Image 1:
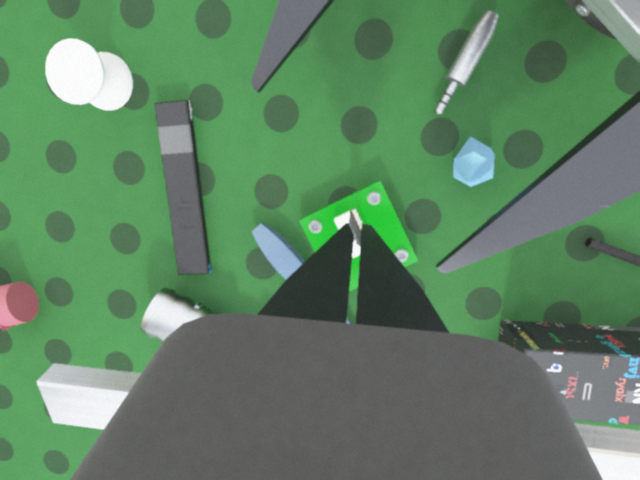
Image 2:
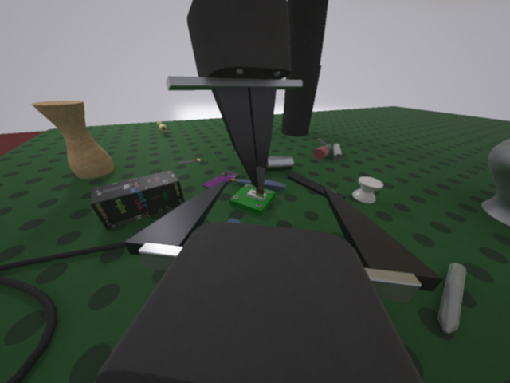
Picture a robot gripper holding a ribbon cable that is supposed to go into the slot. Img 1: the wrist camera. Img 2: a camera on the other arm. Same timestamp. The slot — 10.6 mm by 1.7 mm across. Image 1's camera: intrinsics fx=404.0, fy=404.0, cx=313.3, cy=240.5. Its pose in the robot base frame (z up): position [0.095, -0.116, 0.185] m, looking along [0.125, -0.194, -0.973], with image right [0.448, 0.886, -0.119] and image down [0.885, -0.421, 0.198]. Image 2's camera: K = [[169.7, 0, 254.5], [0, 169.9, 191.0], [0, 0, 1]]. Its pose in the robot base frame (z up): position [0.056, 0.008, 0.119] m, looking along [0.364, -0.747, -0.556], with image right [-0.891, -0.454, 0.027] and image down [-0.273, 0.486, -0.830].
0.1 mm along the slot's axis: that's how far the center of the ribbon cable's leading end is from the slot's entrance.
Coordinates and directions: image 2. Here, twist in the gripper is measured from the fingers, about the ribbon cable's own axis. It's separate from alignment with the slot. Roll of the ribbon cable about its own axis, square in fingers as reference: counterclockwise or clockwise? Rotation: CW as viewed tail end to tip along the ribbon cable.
counterclockwise
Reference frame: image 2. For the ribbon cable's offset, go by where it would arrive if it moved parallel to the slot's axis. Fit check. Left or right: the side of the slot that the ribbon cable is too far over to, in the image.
Right
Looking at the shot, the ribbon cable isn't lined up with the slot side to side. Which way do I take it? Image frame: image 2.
Left
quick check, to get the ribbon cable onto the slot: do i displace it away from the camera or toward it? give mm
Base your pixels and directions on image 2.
away from the camera, 5.3 mm
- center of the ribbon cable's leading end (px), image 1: (355, 219)
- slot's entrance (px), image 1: (353, 234)
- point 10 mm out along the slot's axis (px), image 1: (353, 238)
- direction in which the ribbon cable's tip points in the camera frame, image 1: [0.11, -0.20, 0.97]
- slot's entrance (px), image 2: (256, 193)
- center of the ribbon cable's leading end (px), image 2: (259, 196)
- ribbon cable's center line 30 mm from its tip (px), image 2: (260, 171)
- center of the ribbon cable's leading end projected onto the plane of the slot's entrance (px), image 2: (259, 196)
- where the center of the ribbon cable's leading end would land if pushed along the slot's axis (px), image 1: (355, 219)
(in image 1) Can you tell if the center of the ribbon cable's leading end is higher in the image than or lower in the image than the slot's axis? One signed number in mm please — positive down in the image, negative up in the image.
-6.3
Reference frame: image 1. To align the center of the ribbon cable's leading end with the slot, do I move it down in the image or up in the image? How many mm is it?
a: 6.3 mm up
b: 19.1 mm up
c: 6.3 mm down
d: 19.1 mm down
c
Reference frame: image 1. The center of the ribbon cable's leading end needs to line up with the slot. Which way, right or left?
left
